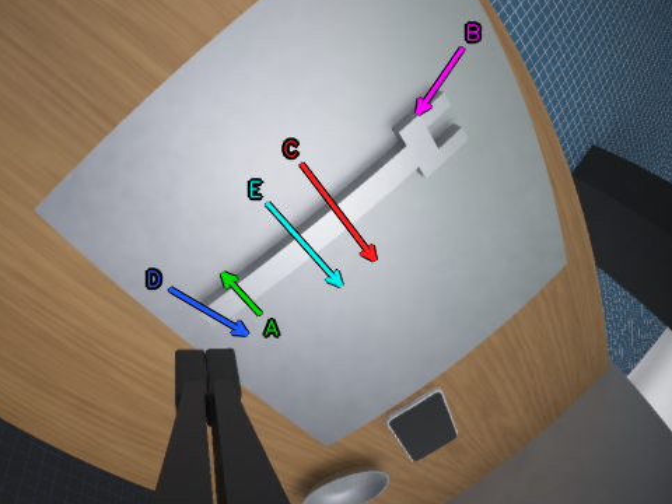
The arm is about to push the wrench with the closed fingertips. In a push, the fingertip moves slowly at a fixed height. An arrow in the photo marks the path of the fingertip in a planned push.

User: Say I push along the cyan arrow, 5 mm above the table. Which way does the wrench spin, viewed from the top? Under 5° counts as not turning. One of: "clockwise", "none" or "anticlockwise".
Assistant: anticlockwise
